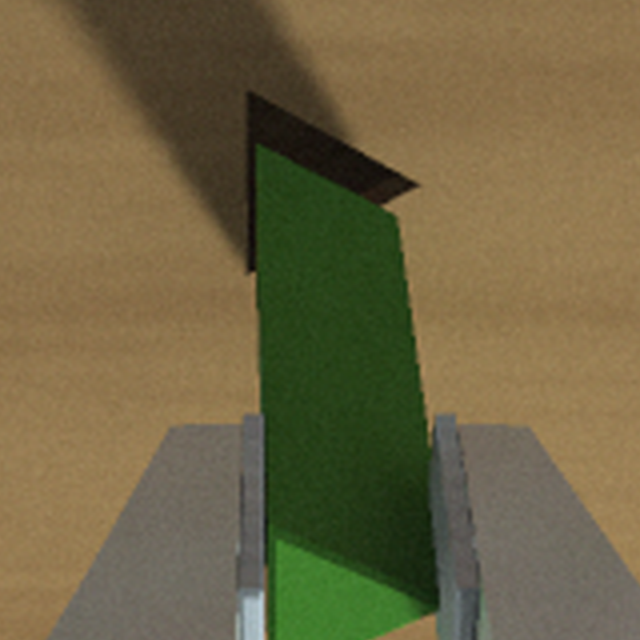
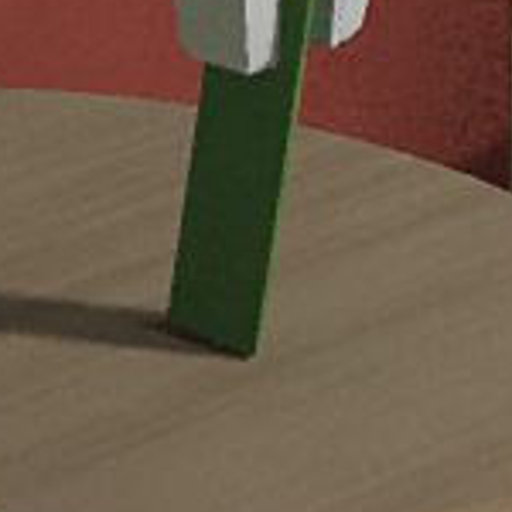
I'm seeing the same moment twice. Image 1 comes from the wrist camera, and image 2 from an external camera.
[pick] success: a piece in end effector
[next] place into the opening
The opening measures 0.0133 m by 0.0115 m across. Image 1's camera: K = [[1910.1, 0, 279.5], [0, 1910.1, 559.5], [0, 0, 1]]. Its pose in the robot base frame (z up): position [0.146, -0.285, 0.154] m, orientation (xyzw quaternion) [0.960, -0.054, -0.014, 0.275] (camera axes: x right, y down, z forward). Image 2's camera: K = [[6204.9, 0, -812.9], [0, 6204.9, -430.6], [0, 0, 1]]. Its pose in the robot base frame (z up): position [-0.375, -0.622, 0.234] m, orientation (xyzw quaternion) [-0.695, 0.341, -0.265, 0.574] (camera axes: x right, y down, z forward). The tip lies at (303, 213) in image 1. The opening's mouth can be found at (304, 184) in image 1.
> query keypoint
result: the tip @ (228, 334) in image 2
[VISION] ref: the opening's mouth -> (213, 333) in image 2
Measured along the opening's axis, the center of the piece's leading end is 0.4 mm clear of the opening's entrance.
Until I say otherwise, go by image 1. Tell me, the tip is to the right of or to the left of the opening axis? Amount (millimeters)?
0.2 mm left
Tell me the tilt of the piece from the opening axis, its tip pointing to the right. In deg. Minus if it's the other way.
-1.2
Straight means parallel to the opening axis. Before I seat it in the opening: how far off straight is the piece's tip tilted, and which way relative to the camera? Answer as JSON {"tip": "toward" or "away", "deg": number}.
{"tip": "toward", "deg": 3.9}
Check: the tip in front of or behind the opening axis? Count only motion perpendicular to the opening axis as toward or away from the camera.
Behind
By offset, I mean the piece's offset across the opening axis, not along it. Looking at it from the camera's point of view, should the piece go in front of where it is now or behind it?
front
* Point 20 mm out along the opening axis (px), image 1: (309, 336)
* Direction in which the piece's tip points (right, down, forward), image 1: [-0.03, -0.64, 0.76]
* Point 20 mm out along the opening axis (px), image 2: (227, 142)
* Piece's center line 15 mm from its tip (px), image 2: (249, 193)
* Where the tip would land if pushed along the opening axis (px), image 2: (228, 338)
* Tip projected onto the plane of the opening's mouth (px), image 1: (302, 210)
